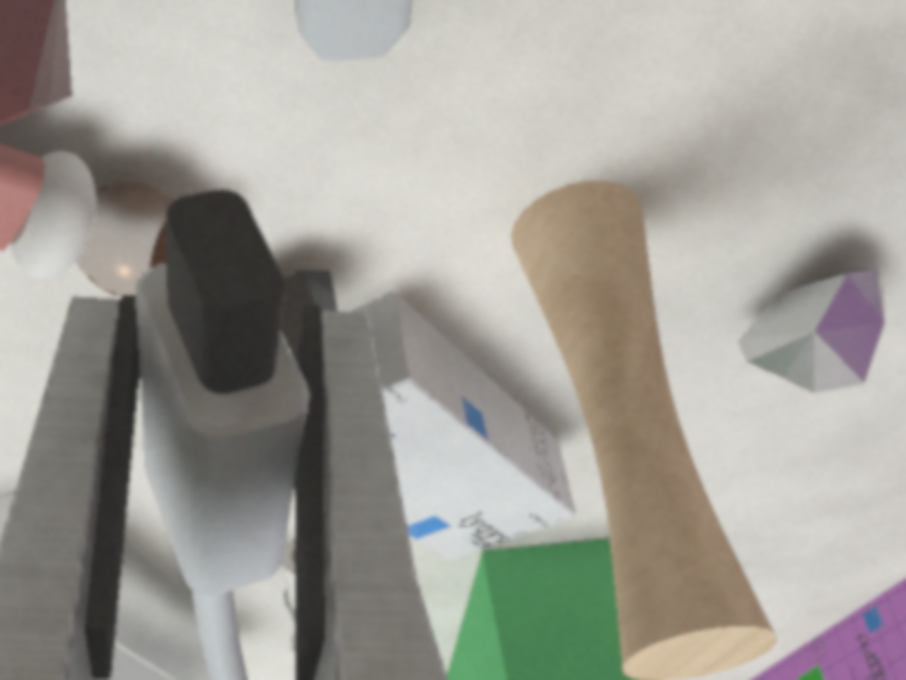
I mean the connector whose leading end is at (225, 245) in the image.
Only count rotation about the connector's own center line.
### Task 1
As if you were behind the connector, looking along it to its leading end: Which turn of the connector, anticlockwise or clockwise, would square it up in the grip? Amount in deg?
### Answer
anticlockwise, 21 deg

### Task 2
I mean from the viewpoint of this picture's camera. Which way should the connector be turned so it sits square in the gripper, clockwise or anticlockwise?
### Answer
clockwise

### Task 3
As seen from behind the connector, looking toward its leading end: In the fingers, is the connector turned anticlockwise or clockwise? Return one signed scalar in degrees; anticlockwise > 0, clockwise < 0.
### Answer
-21
